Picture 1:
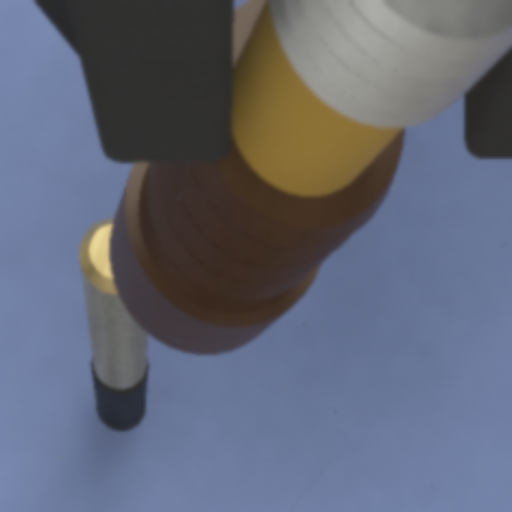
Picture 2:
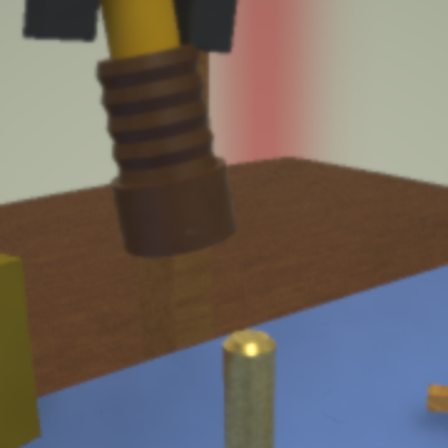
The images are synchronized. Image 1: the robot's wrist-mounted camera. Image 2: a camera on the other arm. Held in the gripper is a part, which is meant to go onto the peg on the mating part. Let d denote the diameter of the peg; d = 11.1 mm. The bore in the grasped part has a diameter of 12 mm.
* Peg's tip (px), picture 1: (117,251)
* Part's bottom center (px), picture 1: (200,260)
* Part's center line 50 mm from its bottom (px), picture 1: (366,22)
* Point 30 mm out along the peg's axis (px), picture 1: (114,141)
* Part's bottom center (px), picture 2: (180,237)
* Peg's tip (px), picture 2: (249,336)
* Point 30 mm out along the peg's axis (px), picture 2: (249,193)
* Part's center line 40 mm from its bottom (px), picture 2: (142,39)
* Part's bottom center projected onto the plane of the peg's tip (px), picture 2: (183,335)
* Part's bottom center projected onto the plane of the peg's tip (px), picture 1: (188,318)

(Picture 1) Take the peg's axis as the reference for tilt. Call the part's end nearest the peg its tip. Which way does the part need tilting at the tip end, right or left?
Right

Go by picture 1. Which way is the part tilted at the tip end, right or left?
Left

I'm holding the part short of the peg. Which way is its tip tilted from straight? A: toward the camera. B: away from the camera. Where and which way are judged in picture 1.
B

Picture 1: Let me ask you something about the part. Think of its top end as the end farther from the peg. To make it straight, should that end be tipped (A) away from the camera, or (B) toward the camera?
A

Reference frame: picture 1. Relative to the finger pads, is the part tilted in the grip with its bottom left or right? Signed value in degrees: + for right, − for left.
-15

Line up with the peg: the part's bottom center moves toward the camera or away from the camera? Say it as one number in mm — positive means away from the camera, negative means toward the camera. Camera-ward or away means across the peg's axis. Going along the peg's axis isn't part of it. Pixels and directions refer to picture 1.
8

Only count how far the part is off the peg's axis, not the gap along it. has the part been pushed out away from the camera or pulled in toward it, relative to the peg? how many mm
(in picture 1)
pulled in toward the camera, 8 mm

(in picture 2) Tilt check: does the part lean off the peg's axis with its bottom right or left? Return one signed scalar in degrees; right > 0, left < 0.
9

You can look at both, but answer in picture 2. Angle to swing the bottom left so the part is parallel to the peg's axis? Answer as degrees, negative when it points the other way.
9
